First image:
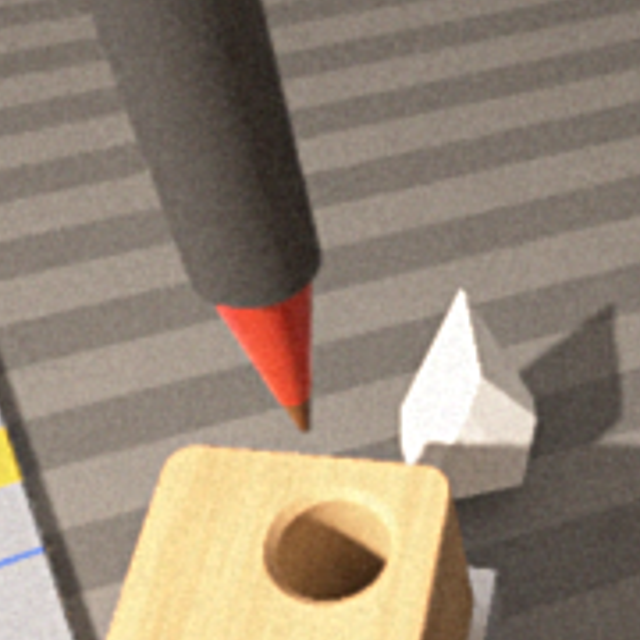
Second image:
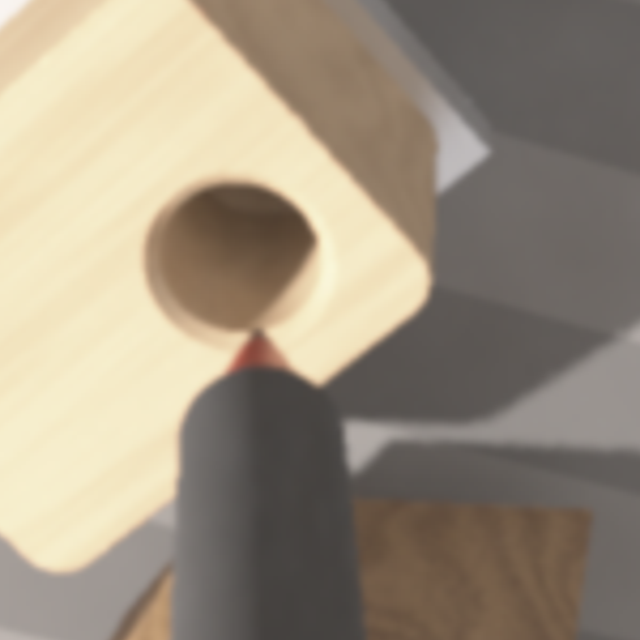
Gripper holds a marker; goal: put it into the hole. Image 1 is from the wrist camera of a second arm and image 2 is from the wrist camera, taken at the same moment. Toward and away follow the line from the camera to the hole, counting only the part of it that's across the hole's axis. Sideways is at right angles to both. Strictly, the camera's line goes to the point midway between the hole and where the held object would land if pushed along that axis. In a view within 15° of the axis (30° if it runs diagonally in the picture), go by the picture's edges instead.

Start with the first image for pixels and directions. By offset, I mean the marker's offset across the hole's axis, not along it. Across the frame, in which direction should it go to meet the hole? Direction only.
left

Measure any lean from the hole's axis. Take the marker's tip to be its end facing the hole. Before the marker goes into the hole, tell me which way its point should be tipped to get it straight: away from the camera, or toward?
Away

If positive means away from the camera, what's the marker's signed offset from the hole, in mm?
+3.7 mm

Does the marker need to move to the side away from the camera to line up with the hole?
No

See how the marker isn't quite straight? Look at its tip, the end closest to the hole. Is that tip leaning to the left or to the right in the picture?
Left

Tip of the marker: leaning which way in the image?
Left
